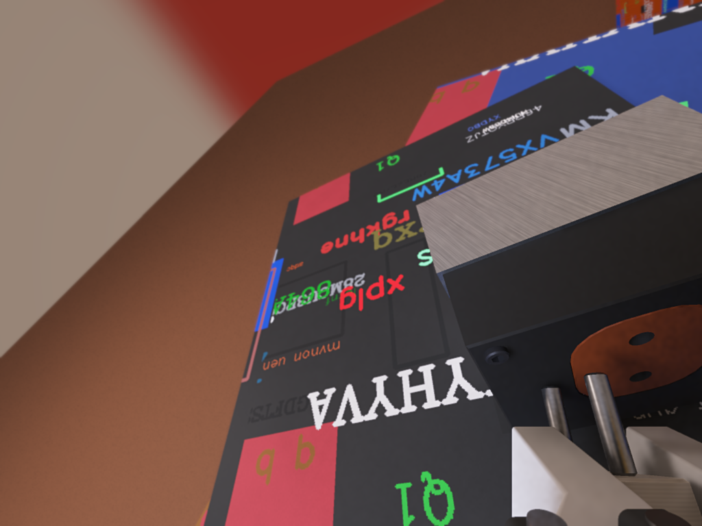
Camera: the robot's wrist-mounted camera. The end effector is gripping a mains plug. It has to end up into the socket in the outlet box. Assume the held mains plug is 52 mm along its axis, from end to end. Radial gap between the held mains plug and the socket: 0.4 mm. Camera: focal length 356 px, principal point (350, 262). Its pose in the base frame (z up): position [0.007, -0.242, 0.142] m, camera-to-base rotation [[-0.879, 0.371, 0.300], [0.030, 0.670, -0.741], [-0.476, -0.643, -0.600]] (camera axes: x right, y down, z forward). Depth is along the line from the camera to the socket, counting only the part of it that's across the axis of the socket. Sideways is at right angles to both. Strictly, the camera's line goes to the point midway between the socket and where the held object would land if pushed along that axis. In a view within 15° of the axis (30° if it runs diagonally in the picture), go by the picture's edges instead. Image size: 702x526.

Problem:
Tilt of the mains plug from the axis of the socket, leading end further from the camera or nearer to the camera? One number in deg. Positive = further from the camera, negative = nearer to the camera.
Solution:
-14.6
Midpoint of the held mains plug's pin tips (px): (570, 381)
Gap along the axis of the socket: 4.1 mm

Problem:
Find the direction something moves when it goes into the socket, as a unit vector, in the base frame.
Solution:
[0.00, -1.00, 0.00]
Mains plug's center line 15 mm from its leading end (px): (588, 452)

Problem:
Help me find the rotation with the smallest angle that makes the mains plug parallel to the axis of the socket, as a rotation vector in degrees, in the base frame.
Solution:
[17, 0, 12]

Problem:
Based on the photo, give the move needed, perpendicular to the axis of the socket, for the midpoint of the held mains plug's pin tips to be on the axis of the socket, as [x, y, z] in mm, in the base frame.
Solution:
[-17.4, 0.0, -6.9]
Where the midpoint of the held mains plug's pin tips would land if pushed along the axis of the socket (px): (562, 365)
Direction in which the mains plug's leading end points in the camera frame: [0.01, -0.89, 0.46]
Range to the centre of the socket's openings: 11.4 cm
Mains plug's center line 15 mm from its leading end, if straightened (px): (605, 447)
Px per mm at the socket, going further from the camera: 1.9

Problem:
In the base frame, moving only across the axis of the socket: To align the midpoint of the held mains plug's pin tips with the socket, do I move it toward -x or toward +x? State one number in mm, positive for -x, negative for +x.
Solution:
17.4

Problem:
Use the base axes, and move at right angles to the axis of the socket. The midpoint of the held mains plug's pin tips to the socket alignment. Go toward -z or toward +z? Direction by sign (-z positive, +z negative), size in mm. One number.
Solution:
6.9

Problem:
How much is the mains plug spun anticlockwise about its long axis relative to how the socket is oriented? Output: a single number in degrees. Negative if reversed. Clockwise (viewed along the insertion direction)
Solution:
-28.5
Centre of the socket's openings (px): (640, 359)
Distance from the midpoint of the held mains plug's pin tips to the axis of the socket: 18.7 mm
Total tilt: 20.7°
